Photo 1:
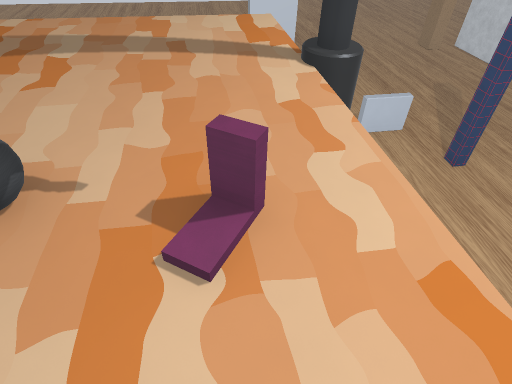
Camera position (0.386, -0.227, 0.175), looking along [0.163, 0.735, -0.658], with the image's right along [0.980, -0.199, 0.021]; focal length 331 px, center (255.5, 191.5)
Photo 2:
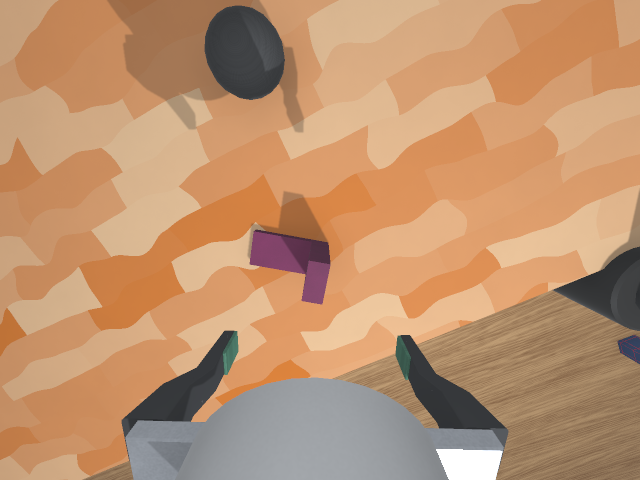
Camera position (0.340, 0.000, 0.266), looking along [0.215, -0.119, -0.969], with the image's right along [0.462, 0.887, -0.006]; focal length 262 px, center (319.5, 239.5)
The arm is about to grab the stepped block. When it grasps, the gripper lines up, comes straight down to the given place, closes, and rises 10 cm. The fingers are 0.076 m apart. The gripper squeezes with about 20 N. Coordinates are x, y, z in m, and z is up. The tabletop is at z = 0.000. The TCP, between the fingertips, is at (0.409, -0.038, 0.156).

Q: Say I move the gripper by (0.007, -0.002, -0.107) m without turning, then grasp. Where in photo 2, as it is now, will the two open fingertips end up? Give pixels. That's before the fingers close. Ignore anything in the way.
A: (277, 273) and (364, 275)

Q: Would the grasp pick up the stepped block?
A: Yes

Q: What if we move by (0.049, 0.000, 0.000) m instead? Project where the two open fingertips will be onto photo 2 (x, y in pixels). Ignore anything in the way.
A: (287, 413) and (433, 417)

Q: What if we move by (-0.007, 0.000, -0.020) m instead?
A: (242, 308) and (380, 311)
